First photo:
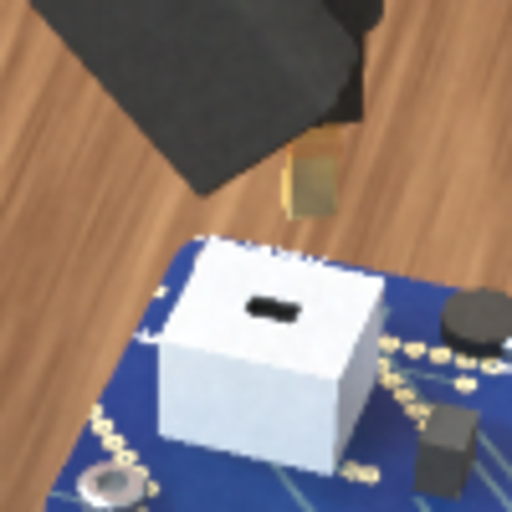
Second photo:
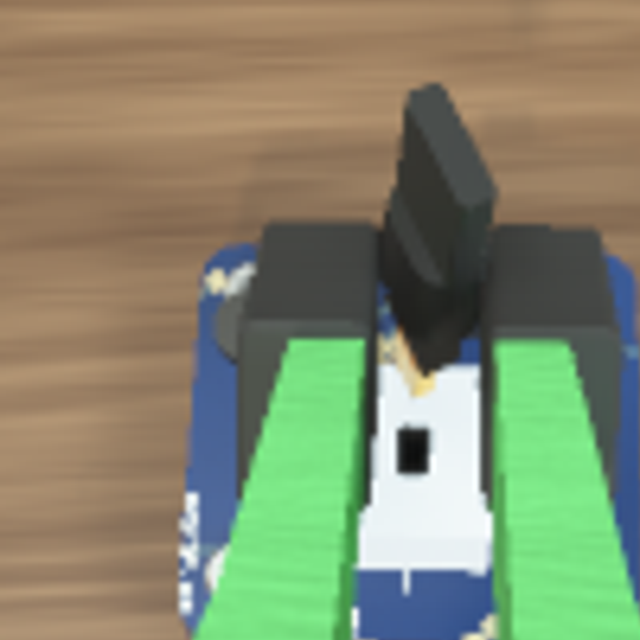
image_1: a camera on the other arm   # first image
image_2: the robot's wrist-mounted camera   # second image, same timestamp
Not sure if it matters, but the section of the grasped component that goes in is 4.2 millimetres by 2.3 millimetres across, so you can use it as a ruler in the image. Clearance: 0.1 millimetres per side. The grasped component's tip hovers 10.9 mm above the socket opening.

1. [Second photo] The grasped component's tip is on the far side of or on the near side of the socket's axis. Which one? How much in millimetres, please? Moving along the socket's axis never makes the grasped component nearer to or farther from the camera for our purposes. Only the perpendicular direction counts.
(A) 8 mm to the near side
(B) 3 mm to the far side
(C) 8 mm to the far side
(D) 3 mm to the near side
B

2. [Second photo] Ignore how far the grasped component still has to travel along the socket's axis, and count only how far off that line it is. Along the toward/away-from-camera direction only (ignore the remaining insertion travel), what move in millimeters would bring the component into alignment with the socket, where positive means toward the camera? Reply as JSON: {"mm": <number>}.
{"mm": 3}

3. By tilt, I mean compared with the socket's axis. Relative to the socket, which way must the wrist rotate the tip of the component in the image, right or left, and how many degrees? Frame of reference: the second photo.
Right, 3.3 degrees

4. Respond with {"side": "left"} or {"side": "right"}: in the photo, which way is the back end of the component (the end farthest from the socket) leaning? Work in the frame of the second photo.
{"side": "right"}

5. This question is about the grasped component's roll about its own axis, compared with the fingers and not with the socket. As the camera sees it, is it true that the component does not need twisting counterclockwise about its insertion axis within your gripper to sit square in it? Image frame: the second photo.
Yes

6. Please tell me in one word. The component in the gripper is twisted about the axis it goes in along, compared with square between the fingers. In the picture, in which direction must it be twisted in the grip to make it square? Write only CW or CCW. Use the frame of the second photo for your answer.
CW

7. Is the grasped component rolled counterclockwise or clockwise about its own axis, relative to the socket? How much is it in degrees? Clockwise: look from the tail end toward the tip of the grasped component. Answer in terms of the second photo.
Can't tell exactly from this view: probably between 17.0° counterclockwise and 49.0° counterclockwise. A closer look or another angle would help.
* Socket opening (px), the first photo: (272,309)
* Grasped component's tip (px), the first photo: (310,209)
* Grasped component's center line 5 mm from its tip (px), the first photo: (312,159)
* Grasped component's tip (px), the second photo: (414,375)
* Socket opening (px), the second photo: (413,449)
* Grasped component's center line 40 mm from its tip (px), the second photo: (448,164)
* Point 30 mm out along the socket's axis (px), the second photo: (414,320)
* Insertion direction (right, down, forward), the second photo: [-0.02, 0.44, 0.90]
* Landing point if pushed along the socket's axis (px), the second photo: (414,419)
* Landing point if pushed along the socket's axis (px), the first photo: (305,316)
